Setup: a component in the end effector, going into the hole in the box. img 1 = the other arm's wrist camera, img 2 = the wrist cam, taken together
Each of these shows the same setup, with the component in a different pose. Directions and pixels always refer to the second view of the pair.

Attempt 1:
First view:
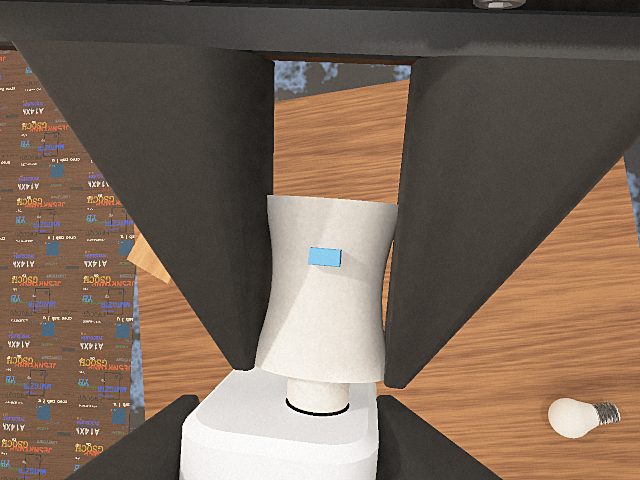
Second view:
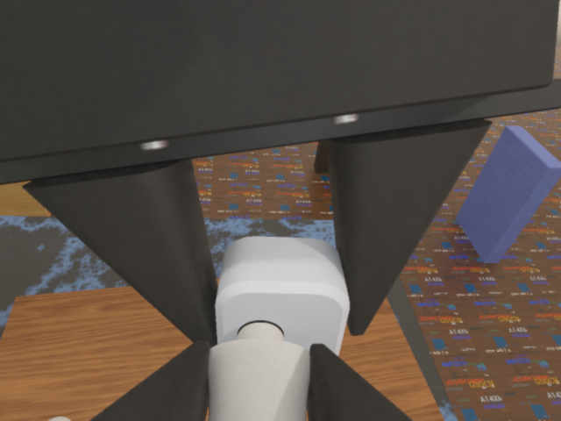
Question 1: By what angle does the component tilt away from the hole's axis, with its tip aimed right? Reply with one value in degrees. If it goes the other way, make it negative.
0
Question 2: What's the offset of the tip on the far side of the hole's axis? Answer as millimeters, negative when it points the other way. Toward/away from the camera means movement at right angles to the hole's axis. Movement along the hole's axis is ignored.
0.0
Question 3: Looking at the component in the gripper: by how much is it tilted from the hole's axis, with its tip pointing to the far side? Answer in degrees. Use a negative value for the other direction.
0
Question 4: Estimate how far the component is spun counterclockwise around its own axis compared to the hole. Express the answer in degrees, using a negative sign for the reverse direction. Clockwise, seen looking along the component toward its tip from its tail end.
0
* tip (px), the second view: [260, 336]
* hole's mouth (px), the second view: [260, 335]
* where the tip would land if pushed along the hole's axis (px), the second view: [260, 335]

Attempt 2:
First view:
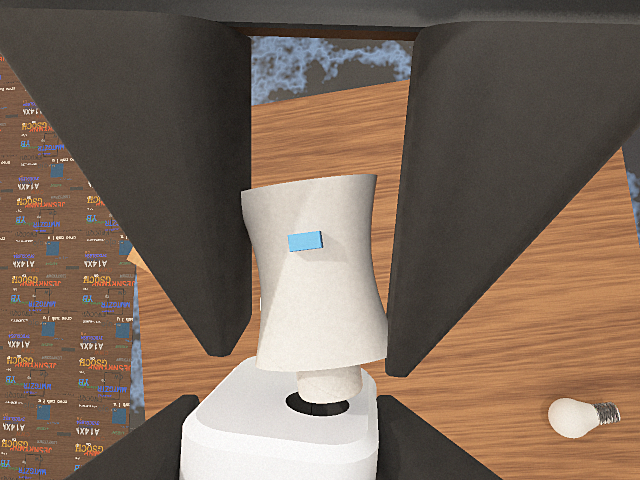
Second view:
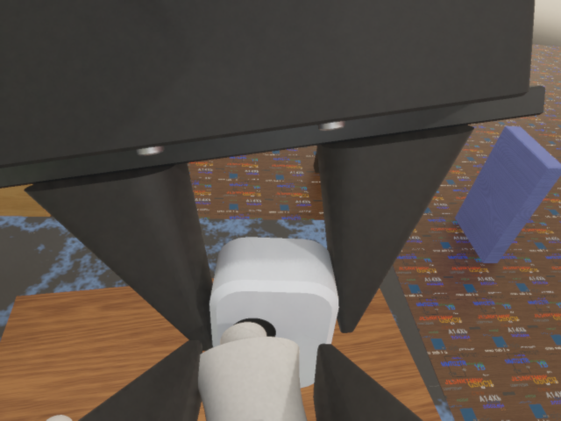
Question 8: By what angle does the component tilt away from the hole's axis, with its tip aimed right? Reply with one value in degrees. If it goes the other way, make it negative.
-12
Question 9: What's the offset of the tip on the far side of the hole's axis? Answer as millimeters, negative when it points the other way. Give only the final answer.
-2.3
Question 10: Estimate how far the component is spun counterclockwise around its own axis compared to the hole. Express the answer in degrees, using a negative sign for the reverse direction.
0
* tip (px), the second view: [243, 336]
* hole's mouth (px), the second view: [253, 332]
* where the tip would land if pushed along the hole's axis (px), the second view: [243, 325]

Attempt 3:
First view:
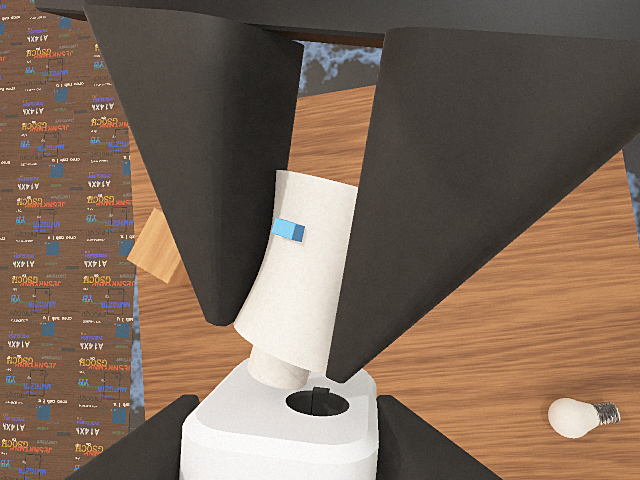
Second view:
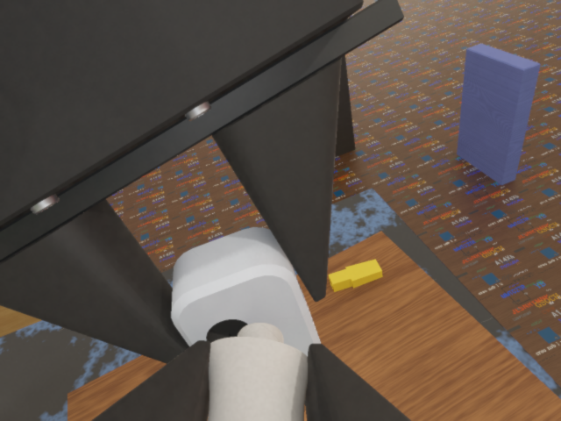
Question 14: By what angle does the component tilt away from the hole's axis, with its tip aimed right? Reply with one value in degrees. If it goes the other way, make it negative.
+11
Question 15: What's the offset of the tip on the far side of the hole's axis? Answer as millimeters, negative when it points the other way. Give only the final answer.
-1.8
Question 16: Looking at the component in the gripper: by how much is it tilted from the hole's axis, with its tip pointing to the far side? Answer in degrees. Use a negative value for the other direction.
-3
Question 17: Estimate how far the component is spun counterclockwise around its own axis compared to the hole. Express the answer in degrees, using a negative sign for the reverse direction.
-36
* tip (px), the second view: [260, 336]
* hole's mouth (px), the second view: [229, 335]
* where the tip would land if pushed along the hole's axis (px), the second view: [257, 324]

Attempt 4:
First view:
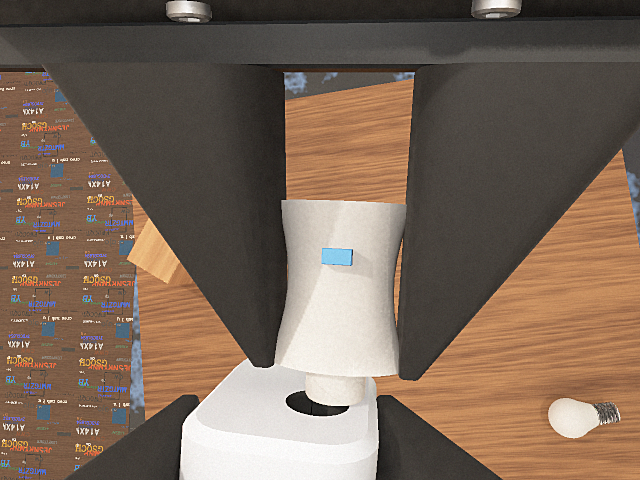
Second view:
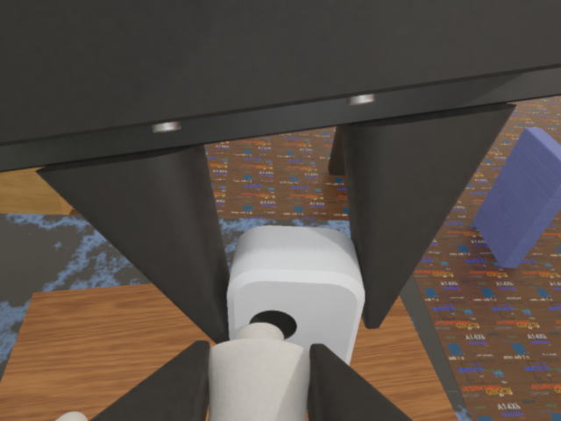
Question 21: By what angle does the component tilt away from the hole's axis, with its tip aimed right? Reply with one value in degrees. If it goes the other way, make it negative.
-2
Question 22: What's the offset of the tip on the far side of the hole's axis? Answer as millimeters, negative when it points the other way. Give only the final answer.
+3.4
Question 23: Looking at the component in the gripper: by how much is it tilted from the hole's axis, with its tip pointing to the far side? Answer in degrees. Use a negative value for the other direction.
0
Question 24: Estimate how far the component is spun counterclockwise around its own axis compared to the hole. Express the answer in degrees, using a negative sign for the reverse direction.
-2
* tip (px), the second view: [260, 336]
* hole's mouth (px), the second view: [273, 326]
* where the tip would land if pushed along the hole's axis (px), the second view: [260, 335]
